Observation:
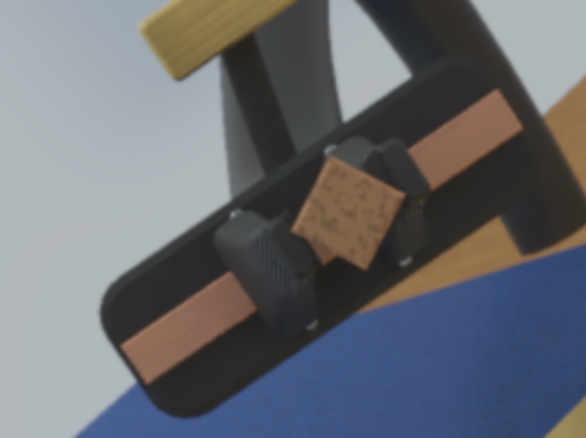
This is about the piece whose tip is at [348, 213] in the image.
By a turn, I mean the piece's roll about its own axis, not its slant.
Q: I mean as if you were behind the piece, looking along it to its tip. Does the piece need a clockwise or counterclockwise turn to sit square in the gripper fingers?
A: counterclockwise
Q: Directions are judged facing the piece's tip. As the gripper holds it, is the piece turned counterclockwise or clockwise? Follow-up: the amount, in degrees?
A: counterclockwise, 28.8 deg
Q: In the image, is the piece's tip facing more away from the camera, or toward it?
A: toward
